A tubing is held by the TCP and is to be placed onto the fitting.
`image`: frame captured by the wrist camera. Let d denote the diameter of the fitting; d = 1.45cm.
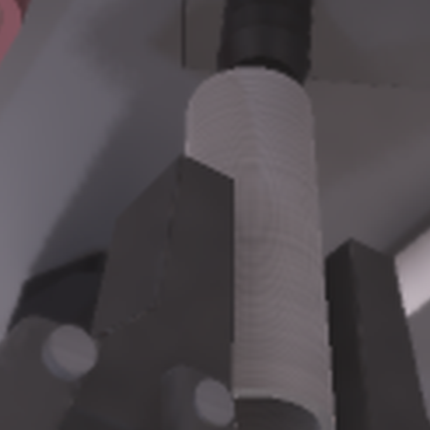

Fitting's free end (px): (261, 86)
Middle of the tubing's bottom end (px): (249, 112)
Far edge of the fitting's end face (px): (258, 114)
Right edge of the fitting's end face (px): (299, 90)
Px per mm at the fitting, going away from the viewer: 5.2
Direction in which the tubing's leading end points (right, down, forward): [-0.01, -0.70, 0.71]
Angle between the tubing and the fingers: 0°
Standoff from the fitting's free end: 4.4 mm
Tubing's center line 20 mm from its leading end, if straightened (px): (239, 211)
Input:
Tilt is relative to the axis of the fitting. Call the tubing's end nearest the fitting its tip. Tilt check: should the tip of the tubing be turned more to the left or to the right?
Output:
right
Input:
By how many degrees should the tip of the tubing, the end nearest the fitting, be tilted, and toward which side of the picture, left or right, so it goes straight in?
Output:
4° to the right
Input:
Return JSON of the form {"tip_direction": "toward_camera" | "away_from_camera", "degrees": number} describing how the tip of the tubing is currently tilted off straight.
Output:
{"tip_direction": "toward_camera", "degrees": 2}
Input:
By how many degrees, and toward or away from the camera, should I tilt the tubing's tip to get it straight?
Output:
2 degrees, away from the camera.
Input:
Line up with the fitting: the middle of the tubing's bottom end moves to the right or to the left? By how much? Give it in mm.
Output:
1.4 mm right
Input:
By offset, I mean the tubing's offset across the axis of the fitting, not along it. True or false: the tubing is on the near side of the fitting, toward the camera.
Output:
False
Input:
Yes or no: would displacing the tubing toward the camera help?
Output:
Yes
